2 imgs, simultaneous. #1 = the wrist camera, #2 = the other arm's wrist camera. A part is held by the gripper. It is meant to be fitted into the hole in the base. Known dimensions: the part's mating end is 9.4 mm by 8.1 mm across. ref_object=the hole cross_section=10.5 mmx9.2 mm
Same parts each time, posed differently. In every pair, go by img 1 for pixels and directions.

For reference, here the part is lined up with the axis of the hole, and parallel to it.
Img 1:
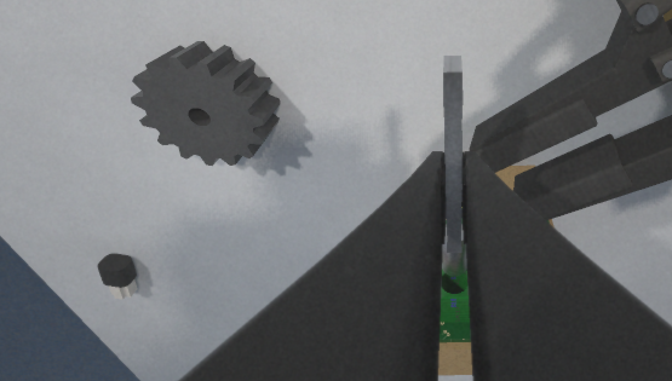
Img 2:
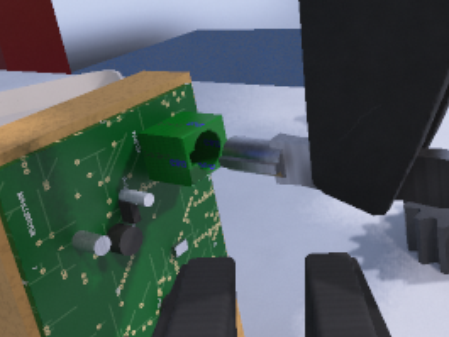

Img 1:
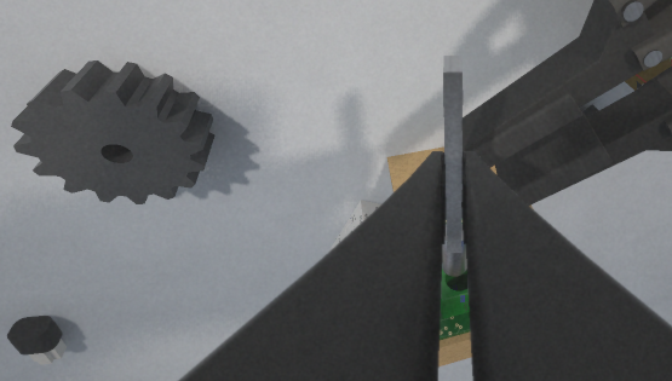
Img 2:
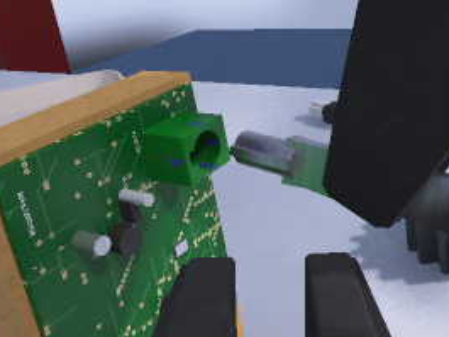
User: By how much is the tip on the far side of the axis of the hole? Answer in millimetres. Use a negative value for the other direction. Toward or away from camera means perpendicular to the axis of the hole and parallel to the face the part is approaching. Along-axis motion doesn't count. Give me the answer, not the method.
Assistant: -1.4
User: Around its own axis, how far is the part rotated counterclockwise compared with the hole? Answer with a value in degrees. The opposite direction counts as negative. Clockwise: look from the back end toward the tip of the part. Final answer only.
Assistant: -14.8

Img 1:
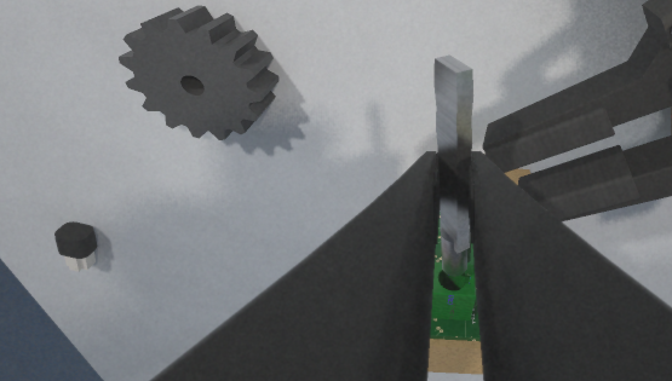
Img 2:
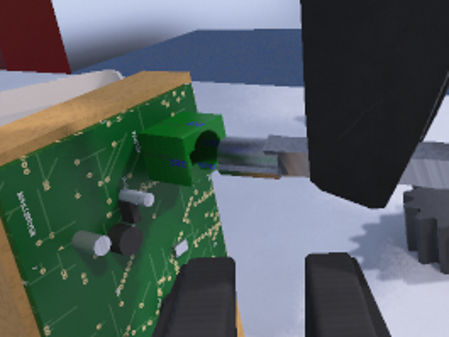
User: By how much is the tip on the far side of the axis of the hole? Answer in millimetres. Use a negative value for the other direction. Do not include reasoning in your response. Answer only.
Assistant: 0.3
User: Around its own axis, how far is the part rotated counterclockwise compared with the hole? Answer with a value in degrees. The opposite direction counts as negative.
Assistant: 30.3

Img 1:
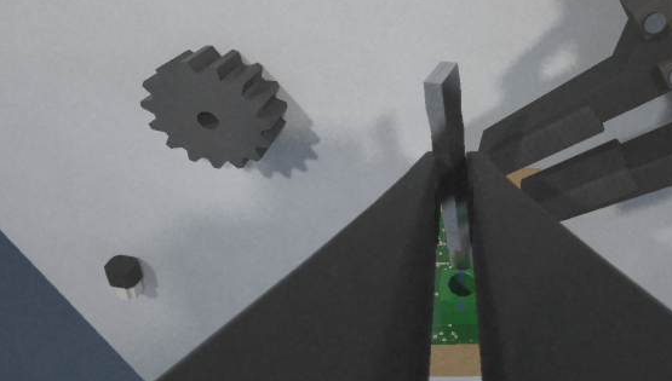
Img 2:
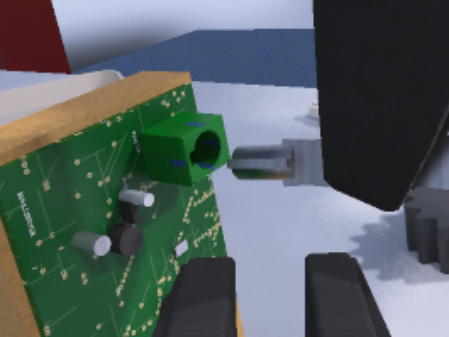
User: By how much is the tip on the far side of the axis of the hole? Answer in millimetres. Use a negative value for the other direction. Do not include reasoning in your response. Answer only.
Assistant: 2.2
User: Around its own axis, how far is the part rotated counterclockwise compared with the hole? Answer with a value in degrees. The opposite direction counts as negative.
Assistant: -21.0

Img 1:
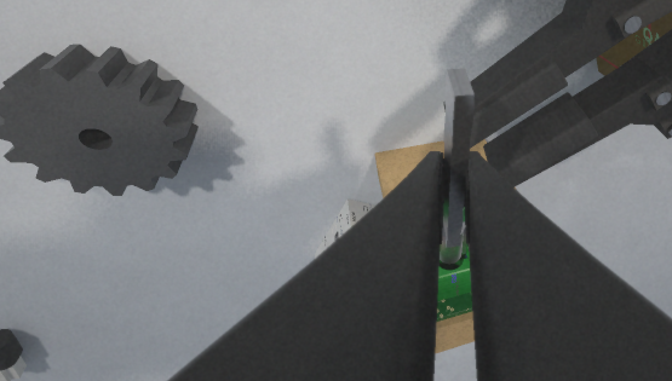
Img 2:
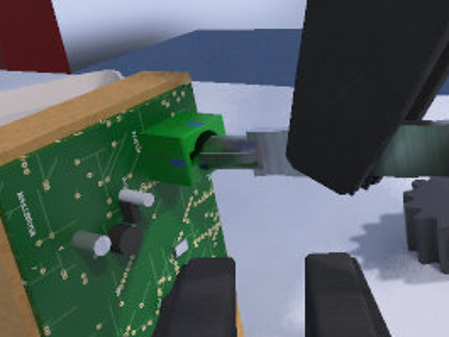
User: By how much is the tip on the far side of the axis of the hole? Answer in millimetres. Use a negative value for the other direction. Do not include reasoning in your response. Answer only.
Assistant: 0.4
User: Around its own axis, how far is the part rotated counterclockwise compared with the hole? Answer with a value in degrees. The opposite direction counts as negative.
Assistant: -7.2

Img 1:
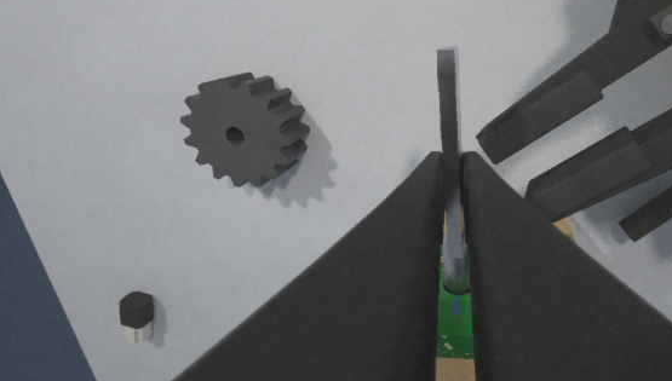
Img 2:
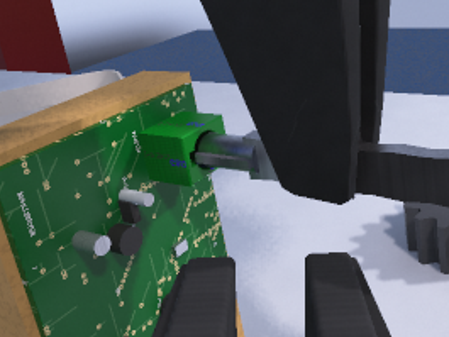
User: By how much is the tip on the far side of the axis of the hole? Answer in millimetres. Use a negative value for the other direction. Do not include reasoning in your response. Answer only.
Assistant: 0.0
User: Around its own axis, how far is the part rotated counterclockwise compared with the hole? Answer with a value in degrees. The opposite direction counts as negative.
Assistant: 0.0
